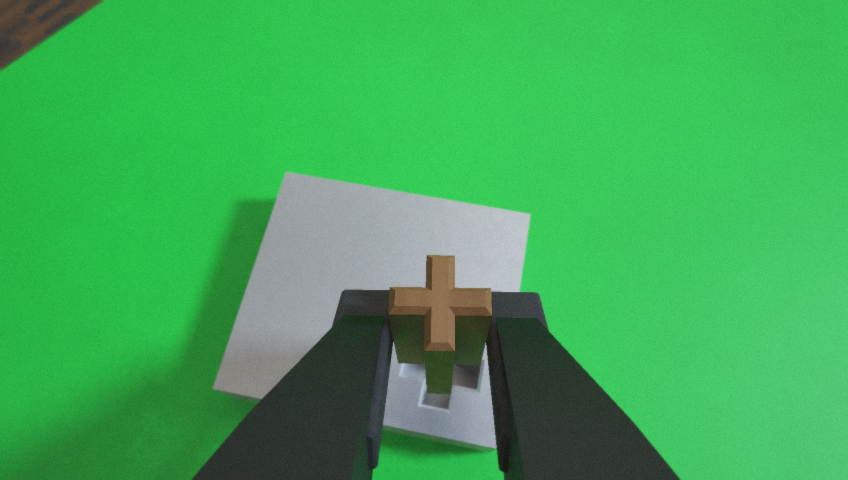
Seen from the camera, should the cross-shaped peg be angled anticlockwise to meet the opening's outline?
No
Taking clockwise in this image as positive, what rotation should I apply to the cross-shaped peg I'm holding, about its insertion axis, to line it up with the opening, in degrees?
+10°
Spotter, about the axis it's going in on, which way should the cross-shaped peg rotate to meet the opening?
Clockwise
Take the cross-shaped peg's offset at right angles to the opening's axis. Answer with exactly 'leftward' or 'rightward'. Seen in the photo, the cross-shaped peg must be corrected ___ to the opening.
rightward
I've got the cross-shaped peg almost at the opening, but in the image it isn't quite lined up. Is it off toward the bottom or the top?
bottom
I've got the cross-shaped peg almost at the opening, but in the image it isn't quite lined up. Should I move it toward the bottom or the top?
top
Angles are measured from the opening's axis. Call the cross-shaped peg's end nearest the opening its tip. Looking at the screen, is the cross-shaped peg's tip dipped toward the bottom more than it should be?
Yes
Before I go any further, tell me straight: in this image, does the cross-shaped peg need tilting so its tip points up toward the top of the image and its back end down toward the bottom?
Yes
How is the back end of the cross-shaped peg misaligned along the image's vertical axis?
Tilted up
